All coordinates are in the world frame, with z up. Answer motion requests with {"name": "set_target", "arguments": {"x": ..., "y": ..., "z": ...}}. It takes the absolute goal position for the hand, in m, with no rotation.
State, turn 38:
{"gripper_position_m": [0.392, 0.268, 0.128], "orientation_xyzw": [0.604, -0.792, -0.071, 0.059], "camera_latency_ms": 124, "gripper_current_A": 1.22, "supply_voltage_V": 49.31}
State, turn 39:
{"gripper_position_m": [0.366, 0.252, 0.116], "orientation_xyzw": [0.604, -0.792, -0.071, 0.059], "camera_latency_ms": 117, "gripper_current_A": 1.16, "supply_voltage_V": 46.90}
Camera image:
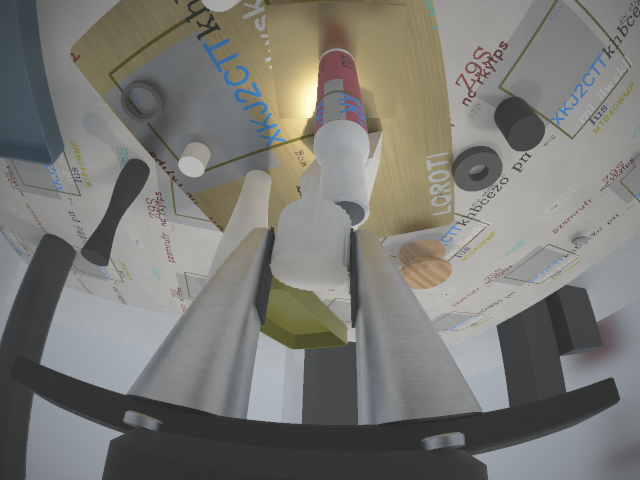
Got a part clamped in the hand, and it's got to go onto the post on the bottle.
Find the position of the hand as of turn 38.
[0.392, 0.268, 0.128]
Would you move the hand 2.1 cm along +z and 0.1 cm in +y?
{"name": "set_target", "arguments": {"x": 0.366, "y": 0.253, "z": 0.137}}
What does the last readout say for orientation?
[0.604, -0.792, -0.071, 0.059]
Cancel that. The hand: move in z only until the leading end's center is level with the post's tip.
{"name": "set_target", "arguments": {"x": 0.366, "y": 0.252, "z": 0.114}}
